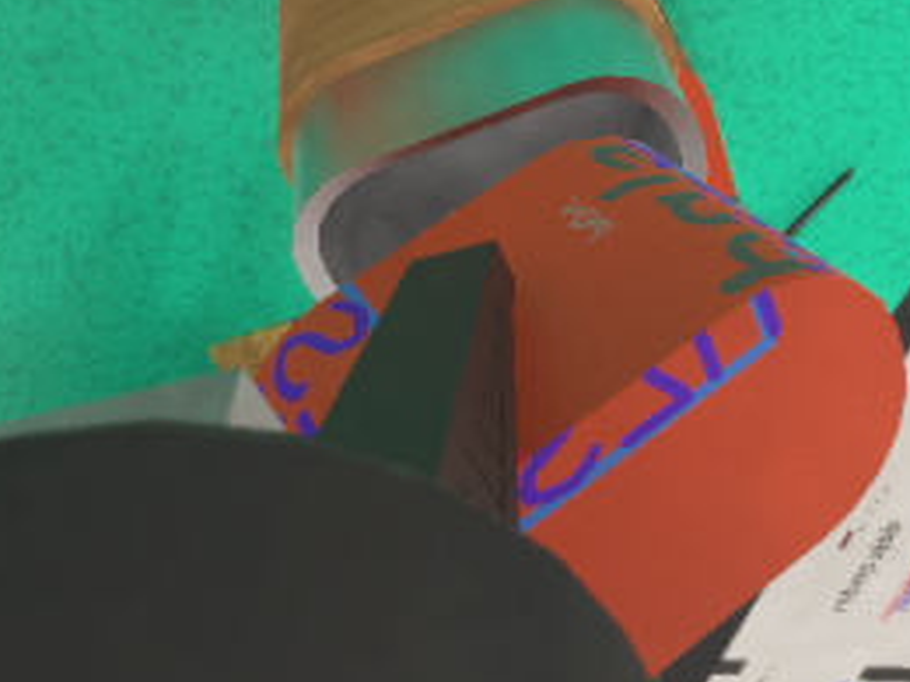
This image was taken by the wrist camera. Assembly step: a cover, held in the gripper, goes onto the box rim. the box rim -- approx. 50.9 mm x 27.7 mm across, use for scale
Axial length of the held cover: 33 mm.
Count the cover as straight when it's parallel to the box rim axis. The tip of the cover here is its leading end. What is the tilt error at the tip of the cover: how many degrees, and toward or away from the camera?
7° away from the camera
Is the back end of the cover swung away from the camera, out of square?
No
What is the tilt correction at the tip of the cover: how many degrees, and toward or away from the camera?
7° toward the camera
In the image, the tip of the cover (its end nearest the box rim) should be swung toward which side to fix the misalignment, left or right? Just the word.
right
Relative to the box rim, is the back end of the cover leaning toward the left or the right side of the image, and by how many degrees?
Toward the right side, 21 degrees
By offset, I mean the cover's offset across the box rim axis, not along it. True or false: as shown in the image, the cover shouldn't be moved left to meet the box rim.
True
